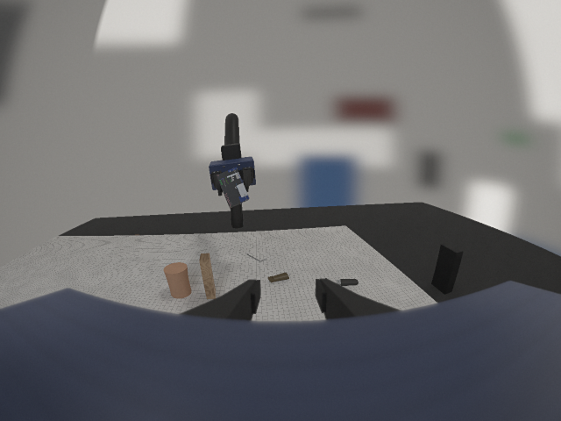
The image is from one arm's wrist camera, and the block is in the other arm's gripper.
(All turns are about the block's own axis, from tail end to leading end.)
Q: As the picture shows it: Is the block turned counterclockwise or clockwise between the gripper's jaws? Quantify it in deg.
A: 15 deg counterclockwise
